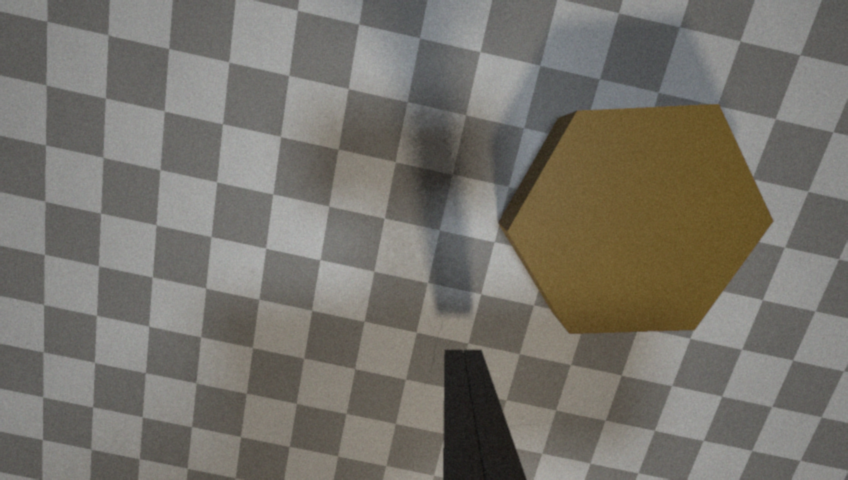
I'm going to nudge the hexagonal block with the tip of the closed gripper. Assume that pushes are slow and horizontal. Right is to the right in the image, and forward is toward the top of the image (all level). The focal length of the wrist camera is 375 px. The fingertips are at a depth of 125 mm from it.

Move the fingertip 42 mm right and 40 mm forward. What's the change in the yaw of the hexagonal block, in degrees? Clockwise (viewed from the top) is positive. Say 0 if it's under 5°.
0
